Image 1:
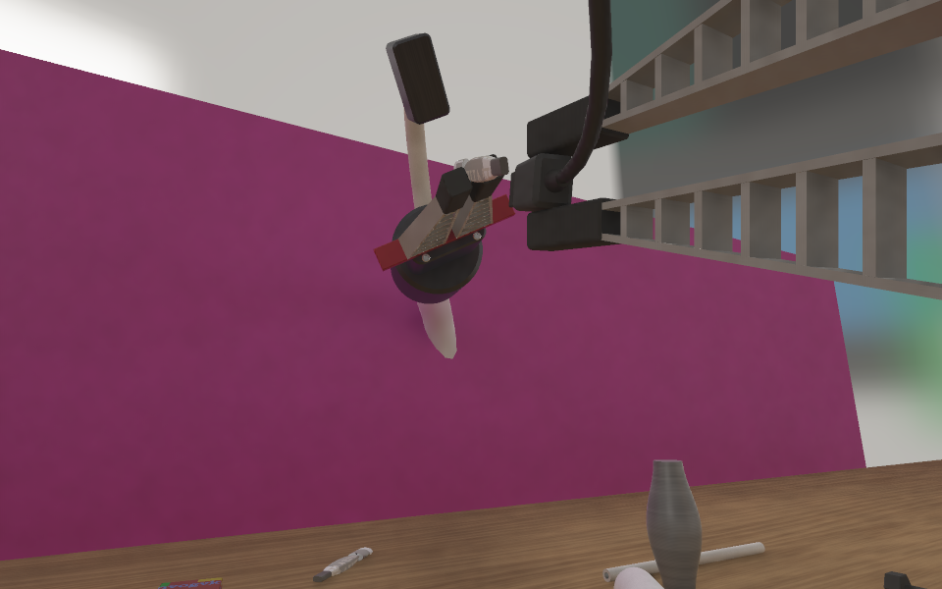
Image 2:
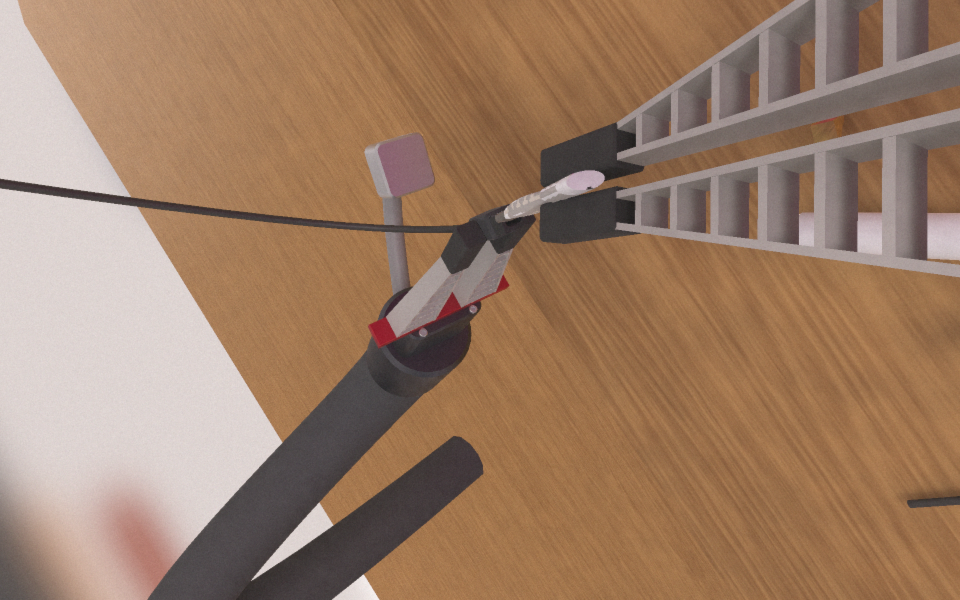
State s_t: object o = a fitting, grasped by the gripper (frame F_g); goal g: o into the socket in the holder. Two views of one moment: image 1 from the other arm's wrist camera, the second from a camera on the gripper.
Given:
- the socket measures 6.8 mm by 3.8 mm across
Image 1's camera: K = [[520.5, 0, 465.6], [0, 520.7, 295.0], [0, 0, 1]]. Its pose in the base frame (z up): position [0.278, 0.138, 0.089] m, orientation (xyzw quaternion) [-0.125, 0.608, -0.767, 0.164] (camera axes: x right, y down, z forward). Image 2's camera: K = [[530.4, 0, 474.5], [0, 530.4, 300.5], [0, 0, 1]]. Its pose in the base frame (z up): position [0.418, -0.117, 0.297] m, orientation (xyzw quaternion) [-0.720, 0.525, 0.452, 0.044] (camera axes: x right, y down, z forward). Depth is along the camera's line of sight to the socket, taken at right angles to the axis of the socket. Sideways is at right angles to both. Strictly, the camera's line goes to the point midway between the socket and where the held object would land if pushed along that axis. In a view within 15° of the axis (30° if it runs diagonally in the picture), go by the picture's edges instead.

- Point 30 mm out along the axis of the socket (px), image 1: [498, 198]
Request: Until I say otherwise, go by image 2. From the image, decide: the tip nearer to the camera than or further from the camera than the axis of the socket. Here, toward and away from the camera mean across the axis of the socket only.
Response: Nearer
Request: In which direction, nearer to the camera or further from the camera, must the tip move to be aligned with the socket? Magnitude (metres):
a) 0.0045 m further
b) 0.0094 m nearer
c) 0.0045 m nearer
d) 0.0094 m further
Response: d
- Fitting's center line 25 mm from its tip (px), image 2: [527, 206]
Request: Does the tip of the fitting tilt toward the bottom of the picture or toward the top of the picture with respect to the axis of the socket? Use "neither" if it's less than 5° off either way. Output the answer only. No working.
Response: neither
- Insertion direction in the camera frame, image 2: [-0.34, -0.05, 0.94]
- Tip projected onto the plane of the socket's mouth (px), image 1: [514, 160]
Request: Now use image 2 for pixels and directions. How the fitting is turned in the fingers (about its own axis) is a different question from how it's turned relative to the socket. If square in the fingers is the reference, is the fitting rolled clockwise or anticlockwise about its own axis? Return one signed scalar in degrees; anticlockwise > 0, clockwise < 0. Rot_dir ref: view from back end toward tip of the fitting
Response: +12.3
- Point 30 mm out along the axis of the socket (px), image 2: [552, 210]
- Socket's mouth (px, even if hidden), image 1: [521, 191]
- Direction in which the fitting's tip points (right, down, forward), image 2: [-0.25, -0.02, 0.97]
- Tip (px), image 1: [504, 165]
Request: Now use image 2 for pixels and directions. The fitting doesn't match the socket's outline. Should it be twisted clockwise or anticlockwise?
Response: anticlockwise
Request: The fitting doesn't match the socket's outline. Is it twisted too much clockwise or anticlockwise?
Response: clockwise
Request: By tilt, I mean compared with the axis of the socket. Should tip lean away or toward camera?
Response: toward
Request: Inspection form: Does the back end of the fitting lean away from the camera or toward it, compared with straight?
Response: The back end leans 5.1° toward the camera.
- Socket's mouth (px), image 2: [513, 219]
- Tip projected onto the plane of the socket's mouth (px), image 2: [490, 220]
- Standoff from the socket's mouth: 0.0121 m
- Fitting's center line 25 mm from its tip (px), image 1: [483, 169]
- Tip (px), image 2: [503, 217]
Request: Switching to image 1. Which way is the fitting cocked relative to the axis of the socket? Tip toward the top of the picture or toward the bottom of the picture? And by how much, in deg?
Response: 5.9° down
